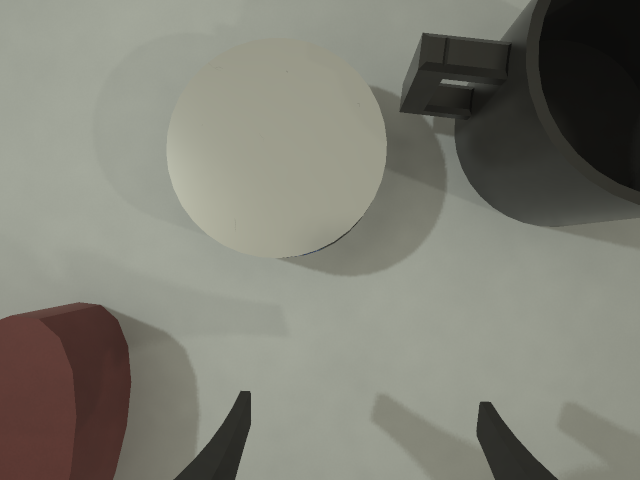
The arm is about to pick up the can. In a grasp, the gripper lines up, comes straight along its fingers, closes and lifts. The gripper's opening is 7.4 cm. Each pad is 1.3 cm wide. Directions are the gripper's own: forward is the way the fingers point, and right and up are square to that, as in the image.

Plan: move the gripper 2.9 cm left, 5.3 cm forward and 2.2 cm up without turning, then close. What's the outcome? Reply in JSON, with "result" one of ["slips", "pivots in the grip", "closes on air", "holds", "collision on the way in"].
{"result": "closes on air"}

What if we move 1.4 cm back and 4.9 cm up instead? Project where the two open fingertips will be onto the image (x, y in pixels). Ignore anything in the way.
[237, 280] and [512, 289]
